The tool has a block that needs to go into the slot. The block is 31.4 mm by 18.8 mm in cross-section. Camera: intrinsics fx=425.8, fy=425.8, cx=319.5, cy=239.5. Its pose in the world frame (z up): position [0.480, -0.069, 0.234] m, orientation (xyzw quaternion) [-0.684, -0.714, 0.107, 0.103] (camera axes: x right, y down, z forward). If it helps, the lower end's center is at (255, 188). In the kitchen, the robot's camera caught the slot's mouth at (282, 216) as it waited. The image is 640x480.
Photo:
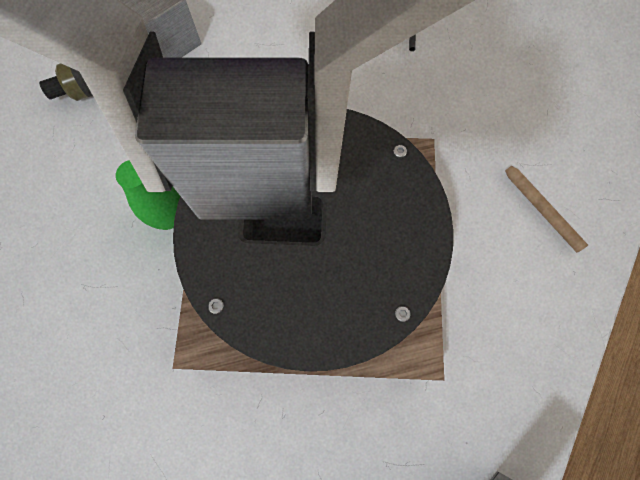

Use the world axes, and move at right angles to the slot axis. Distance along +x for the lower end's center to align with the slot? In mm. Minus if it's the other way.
-15.6

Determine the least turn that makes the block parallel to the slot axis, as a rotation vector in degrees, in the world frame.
[0, 0, 0]

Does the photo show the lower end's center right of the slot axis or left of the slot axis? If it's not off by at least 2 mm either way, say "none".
left

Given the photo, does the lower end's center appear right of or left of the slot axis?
left

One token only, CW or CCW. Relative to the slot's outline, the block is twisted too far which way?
CCW

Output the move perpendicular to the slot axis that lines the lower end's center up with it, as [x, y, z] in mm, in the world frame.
[-15.6, 1.1, 0.0]

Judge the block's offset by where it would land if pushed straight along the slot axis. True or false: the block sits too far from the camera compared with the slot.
False

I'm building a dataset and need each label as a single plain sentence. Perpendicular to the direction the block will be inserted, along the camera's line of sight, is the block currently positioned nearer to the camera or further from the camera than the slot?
It is positioned nearer to the camera.
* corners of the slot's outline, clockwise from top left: (246, 192), (322, 195), (320, 241), (241, 238)
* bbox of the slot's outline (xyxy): [241, 192, 322, 241]
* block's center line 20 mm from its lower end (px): (243, 152)
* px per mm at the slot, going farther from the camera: 2.2
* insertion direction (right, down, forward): [0.00, 0.29, 0.96]
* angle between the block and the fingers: 19°
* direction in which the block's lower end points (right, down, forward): [0.00, 0.29, 0.96]
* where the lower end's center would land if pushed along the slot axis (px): (277, 250)
